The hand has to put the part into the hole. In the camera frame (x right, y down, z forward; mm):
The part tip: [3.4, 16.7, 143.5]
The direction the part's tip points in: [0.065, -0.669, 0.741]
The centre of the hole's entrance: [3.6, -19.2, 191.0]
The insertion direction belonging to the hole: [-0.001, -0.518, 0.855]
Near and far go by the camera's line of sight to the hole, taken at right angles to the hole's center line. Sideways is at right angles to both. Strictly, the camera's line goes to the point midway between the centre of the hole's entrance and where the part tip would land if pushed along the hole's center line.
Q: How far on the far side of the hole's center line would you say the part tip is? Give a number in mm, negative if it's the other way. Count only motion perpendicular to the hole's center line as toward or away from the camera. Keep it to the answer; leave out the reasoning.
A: 6

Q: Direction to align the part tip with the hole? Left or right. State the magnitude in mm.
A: 1 mm right

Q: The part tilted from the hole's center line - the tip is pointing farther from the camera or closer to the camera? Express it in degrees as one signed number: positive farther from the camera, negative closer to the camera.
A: -11

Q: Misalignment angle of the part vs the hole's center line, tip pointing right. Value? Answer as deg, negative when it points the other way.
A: 4
